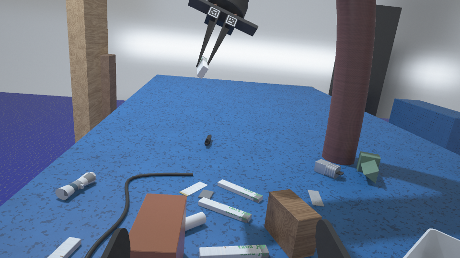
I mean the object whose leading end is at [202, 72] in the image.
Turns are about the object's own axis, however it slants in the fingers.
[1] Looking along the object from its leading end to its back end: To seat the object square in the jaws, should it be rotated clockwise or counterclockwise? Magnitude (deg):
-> 10.7 degrees counterclockwise
